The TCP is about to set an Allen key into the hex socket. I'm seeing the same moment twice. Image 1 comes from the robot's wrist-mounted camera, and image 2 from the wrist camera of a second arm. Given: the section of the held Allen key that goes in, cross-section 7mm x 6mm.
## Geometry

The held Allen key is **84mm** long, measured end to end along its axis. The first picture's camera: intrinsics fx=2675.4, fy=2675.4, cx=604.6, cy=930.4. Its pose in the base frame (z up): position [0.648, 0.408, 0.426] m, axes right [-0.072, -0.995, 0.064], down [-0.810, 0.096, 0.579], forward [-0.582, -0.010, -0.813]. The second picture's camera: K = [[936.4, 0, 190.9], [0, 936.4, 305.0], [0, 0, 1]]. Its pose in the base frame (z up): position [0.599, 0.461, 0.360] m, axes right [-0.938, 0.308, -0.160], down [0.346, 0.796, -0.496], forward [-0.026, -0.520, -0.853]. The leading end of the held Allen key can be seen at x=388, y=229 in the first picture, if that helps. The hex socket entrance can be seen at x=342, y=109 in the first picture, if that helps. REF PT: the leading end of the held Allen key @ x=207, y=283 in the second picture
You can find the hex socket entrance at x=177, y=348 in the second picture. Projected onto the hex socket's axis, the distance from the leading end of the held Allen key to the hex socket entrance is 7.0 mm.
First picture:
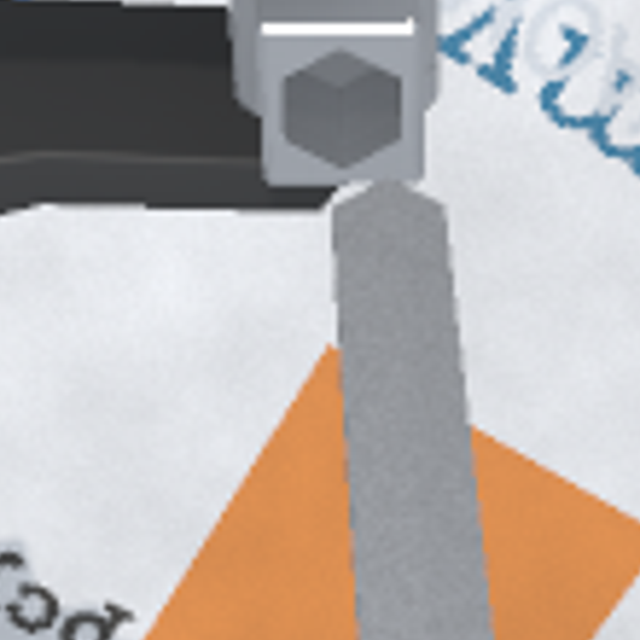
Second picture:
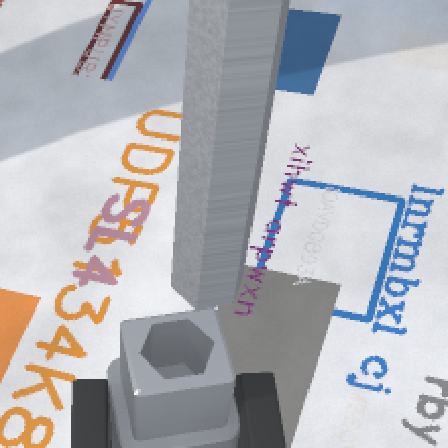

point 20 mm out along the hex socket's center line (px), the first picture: x=358, y=330
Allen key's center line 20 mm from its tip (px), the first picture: x=409, y=465
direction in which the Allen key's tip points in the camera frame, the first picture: [-0.10, -0.75, 0.65]
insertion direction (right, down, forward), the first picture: [-0.10, -0.75, 0.65]
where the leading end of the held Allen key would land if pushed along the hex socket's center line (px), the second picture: x=202, y=326
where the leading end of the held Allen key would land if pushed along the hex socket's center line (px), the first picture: x=382, y=156
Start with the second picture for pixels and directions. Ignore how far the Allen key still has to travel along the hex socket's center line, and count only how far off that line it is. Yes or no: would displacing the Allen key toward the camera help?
Yes
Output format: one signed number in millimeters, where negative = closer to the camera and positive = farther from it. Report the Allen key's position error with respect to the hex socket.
2.9
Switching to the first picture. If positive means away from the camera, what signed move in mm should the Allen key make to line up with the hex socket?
-3.1 mm
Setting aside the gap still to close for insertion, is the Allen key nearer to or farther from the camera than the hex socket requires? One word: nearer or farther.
farther
